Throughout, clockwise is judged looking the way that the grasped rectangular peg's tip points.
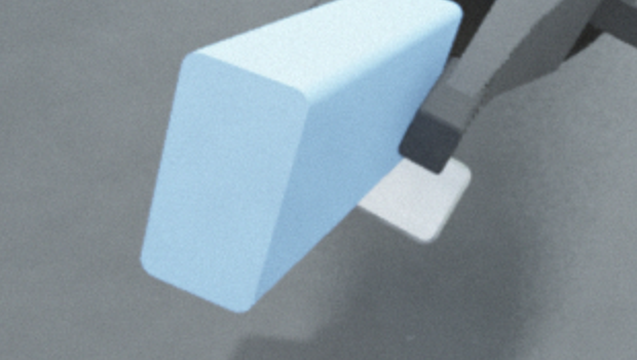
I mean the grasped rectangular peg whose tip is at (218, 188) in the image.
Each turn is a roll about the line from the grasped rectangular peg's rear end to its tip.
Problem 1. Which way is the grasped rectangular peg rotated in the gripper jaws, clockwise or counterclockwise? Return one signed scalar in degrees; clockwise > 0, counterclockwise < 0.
+8.8
